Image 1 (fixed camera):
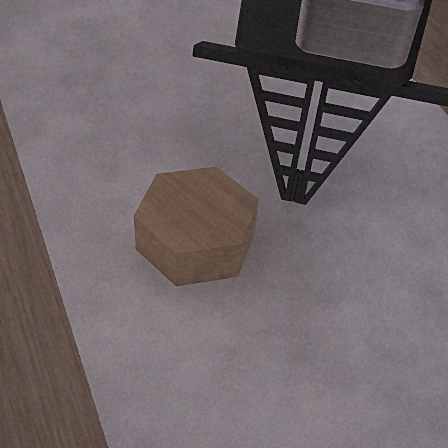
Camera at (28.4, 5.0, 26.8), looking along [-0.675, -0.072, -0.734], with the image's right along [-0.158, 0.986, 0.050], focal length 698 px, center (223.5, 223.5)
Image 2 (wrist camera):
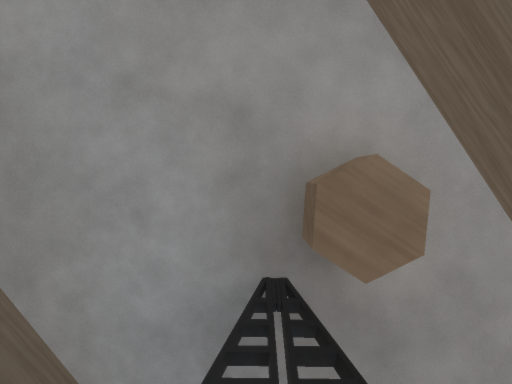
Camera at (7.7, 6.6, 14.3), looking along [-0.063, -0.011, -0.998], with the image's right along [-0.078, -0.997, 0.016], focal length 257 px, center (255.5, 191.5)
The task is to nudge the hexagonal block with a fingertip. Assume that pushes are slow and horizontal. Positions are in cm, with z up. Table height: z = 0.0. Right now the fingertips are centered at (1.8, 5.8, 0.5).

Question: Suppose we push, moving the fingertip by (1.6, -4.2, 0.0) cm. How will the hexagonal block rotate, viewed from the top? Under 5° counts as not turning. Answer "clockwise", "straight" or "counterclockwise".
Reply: counterclockwise

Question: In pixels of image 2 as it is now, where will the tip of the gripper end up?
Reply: (347, 246)
